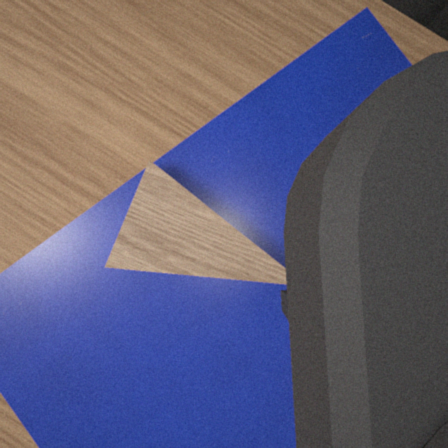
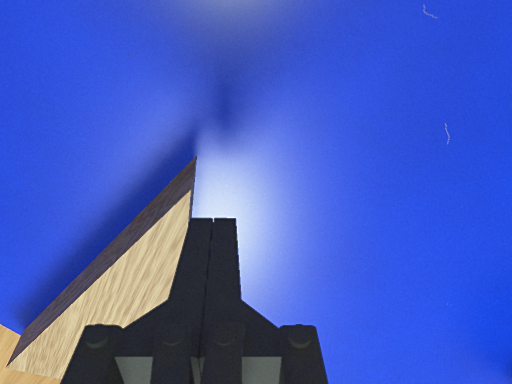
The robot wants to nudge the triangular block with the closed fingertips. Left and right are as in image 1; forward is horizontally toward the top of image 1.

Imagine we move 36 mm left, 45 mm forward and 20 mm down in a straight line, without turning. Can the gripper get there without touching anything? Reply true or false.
false
